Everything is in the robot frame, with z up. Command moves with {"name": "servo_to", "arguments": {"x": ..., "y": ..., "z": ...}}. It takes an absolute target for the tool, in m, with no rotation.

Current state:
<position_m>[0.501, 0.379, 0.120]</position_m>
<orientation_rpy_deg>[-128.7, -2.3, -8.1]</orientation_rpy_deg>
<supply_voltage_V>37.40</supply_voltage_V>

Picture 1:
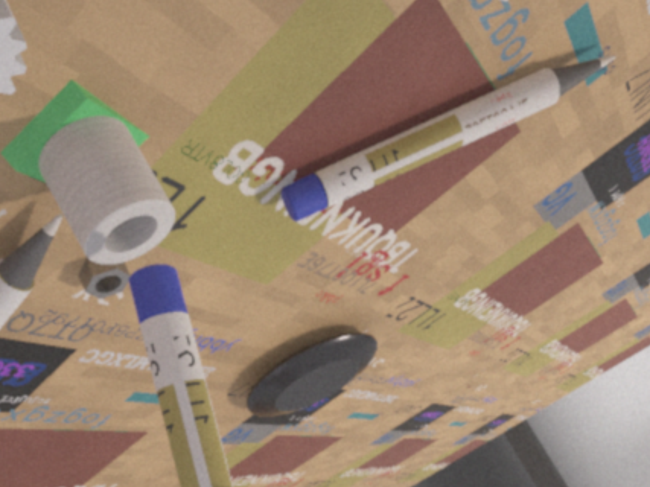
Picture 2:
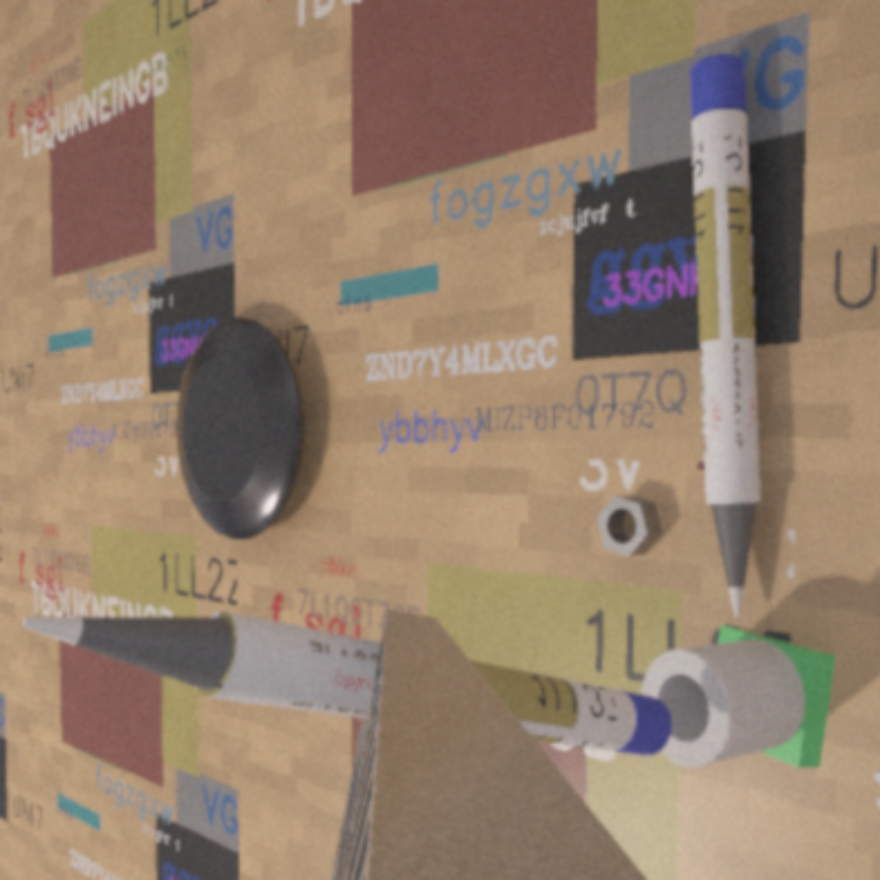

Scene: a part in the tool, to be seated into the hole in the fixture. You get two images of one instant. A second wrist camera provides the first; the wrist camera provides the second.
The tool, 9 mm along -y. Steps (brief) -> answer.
Now at [0.501, 0.379, 0.120]
Move by [0.000, -0.009, 0.000]
x: 0.501 + 0.000 = 0.501
y: 0.379 - 0.009 = 0.370
z: 0.120 + 0.000 = 0.120
=> {"name": "servo_to", "arguments": {"x": 0.501, "y": 0.370, "z": 0.120}}
